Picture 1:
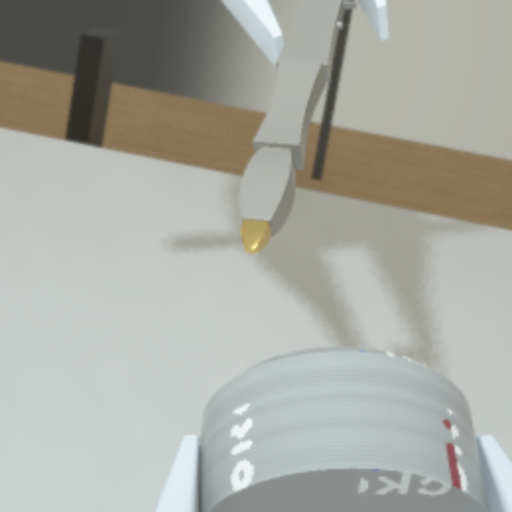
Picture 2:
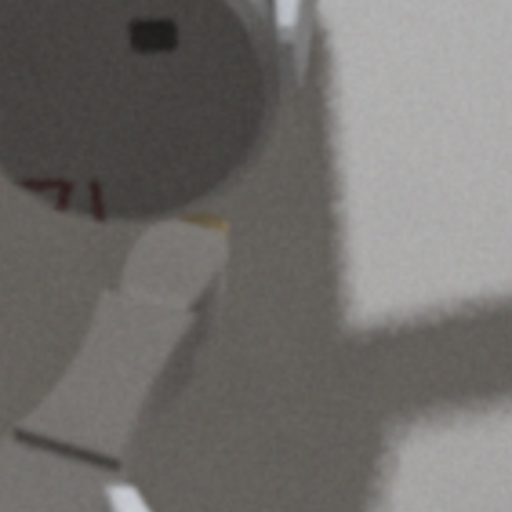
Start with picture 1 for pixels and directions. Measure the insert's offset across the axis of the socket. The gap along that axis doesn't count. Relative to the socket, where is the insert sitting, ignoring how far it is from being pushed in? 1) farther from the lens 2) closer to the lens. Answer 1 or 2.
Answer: 1
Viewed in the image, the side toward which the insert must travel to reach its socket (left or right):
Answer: Right
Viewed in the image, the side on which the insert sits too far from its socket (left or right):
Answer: Left
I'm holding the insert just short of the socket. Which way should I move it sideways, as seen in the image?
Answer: Right.
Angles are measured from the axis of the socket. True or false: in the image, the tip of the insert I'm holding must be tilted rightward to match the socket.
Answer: True
